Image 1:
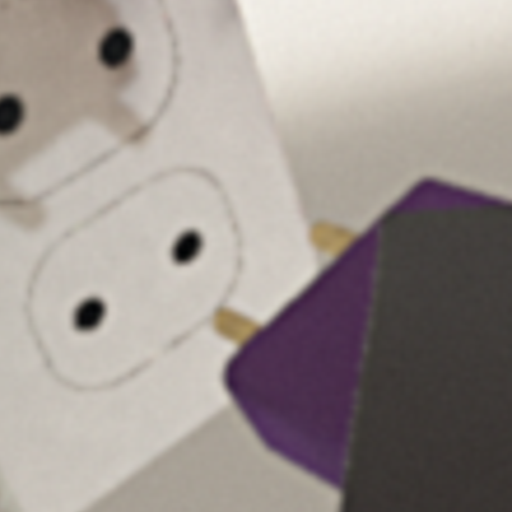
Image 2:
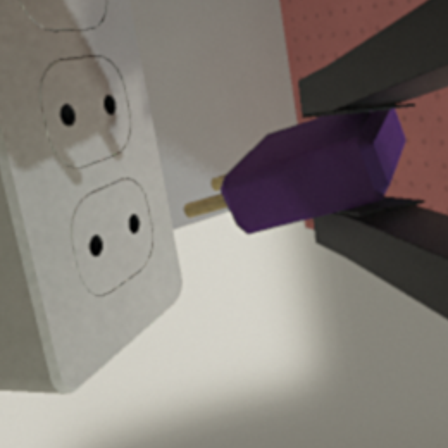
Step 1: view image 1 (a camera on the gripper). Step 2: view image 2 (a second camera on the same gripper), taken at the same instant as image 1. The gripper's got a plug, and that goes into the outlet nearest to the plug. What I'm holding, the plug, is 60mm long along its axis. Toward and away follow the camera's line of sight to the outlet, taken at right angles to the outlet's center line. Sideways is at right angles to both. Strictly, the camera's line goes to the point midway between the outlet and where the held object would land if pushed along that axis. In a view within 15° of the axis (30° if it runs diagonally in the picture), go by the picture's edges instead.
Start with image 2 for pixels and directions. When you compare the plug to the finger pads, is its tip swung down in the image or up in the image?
down

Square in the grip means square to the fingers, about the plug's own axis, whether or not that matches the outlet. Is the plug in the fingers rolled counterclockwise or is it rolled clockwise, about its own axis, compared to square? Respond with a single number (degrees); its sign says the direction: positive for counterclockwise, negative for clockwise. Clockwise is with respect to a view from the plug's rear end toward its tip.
16

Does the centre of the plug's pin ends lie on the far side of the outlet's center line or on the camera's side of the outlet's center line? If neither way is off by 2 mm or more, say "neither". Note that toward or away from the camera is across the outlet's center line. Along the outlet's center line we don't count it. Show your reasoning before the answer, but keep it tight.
Image 2: tip at (201, 197), outlet at (116, 234)
Image 1: tip at (271, 277), outlet at (138, 280)
Let g be the gap along the axis, d the offset away from image 2's camera, and s the offset downward in image 2
s ≈ -9.7 mm
In image 2 it looks 23.9 mm out along the axis: 0.81 g + 0.59 d + 0.02 s = 23.9
In image 1 it looks -11.7 mm across the axis (down is positive): -0.75 d + 0.66 s = -11.7
Solving: g = 24.6 mm, d = 7.1 mm
Answer: far side

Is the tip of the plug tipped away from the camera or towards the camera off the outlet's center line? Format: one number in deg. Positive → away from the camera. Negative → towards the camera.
3

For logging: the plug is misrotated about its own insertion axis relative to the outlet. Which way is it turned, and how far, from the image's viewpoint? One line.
counterclockwise 8 degrees

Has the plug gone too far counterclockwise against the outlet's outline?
Yes

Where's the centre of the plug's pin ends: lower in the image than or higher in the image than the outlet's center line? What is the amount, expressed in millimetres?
higher, 9.7 mm

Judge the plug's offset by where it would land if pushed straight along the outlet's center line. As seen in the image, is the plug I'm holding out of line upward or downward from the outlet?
upward
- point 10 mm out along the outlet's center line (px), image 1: (175, 308)
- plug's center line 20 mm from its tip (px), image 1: (355, 313)
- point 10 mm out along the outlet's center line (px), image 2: (145, 233)
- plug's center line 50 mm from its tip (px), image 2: (355, 152)
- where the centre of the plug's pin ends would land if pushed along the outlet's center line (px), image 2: (129, 201)
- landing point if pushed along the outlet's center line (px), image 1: (174, 211)

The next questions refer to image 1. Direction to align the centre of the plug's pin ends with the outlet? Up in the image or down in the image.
down

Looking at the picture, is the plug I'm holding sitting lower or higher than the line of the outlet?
higher
